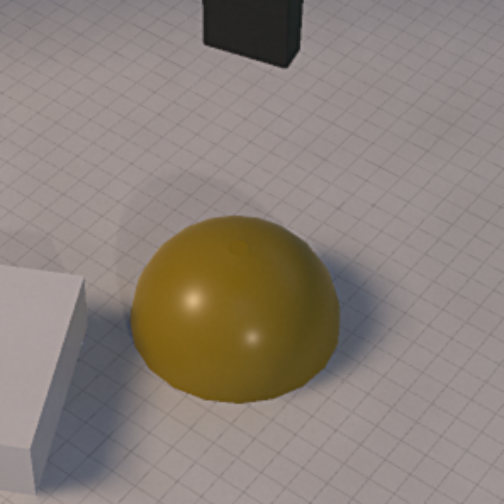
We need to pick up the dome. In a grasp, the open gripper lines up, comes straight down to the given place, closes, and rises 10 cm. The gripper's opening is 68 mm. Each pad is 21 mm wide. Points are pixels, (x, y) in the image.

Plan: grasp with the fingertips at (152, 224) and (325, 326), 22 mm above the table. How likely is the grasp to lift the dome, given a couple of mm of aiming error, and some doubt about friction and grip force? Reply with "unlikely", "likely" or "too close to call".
unlikely
